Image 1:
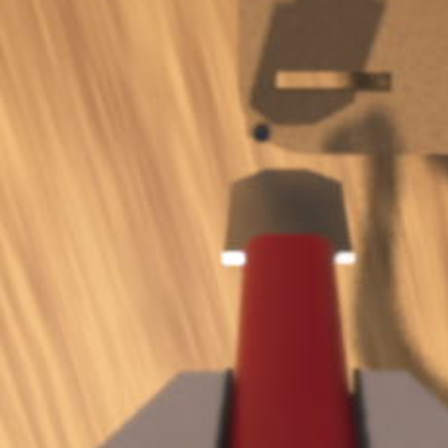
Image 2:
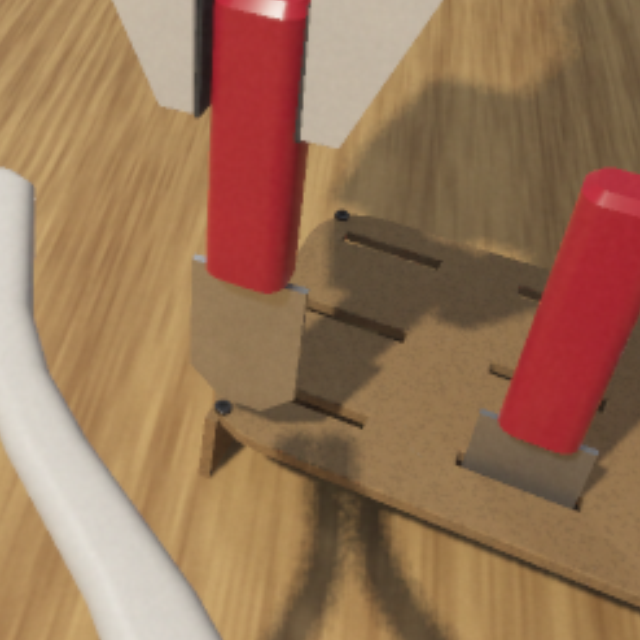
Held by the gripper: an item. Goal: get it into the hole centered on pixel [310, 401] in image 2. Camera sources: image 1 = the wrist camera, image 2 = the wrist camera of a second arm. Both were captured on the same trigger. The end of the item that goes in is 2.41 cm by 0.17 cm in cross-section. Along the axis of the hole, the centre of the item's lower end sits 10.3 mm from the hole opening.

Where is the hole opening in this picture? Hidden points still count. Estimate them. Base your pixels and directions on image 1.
(334, 81)
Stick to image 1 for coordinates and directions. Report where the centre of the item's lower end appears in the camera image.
(286, 170)
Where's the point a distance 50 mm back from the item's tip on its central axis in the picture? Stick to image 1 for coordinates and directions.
(289, 289)
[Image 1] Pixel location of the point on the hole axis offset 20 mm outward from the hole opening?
(342, 105)
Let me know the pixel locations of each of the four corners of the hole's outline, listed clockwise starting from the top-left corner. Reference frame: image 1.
(277, 72), (391, 72), (391, 91), (277, 91)
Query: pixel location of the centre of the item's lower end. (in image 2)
(240, 402)
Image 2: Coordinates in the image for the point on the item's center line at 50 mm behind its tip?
(252, 232)
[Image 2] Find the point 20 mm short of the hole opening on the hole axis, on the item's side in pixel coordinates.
(323, 339)
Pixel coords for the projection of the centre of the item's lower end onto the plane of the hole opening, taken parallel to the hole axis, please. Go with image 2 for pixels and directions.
(235, 433)
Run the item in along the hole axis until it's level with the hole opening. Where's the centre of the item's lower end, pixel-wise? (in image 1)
(284, 155)
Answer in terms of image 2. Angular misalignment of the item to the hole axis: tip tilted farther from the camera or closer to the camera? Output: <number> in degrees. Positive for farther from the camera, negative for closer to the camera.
4
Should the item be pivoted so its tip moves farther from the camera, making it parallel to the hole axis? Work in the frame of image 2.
no
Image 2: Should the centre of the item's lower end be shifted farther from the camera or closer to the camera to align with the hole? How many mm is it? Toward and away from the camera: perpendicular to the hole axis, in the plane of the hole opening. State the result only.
farther, 15 mm
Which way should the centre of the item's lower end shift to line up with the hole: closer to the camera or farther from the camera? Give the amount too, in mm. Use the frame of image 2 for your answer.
farther, 15 mm
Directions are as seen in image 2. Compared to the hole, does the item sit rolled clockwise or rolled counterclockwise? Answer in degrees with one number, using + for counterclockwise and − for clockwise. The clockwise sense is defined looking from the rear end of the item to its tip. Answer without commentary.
1
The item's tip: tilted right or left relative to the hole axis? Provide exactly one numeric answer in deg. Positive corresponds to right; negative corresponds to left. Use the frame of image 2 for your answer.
2
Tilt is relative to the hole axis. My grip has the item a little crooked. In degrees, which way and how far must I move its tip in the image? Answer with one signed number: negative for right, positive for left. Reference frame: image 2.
2°
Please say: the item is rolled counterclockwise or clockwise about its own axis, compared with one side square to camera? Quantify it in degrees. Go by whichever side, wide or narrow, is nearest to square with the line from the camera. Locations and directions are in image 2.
clockwise, 19°
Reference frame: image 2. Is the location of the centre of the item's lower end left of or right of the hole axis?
left
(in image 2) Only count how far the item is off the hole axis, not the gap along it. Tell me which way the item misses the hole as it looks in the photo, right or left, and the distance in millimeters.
Left, 16 millimeters
